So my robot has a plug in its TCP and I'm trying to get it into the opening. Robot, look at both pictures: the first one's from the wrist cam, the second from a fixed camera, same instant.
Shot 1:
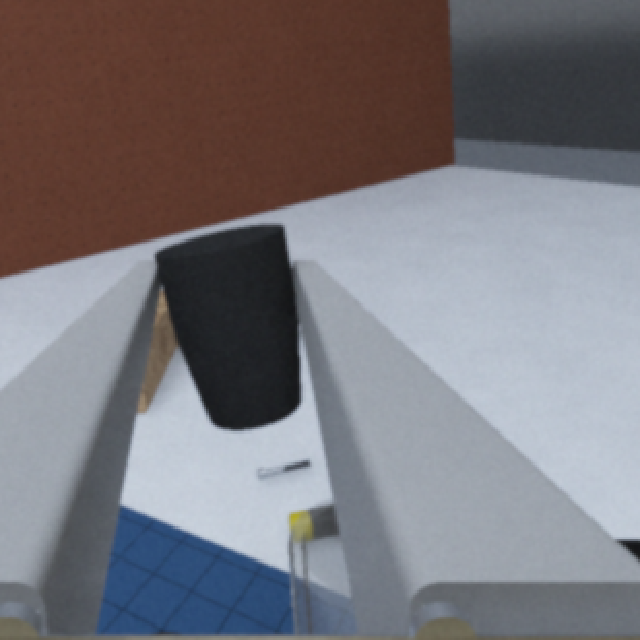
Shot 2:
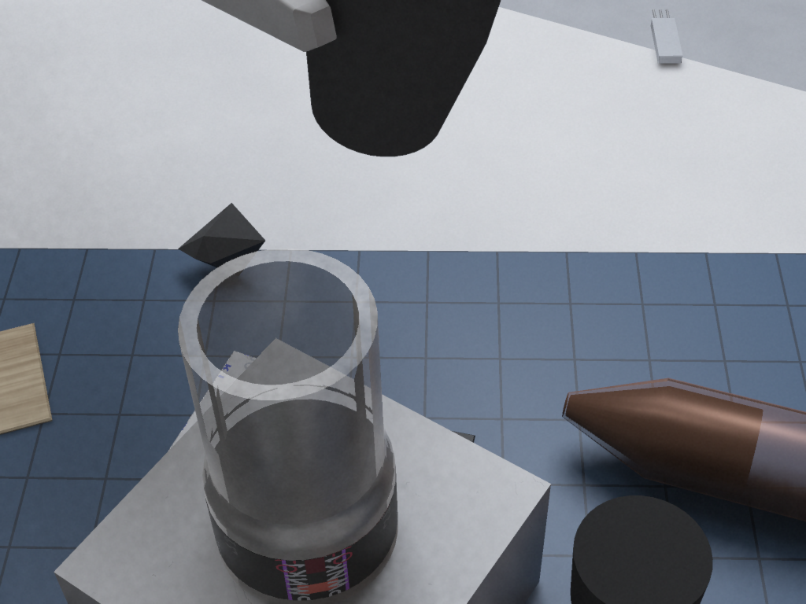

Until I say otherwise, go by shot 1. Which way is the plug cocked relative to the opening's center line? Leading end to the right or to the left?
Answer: right
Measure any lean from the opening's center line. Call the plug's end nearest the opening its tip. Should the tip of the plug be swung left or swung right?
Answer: It should be swung left.
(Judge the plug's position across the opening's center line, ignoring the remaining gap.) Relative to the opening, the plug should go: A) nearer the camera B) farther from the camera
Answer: B
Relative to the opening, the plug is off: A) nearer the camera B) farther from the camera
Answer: A
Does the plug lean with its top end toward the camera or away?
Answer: away
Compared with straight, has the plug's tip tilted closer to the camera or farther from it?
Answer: Closer to the camera.
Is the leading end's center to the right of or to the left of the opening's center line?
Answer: left
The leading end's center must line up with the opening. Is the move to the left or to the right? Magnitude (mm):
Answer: right, 23.5 mm
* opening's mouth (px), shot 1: (363, 546)
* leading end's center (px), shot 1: (255, 407)
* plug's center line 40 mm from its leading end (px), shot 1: (219, 242)
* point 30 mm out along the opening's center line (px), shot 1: (356, 434)
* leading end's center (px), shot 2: (377, 108)
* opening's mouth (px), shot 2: (278, 320)
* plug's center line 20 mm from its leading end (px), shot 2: (395, 16)
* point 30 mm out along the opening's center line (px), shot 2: (261, 205)
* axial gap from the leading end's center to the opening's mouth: 39.7 mm
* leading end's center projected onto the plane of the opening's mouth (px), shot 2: (384, 267)
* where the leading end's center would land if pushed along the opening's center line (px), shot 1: (268, 558)
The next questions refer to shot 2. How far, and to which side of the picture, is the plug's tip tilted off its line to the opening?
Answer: 10° to the left
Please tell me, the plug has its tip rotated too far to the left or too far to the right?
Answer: Too far to the left.
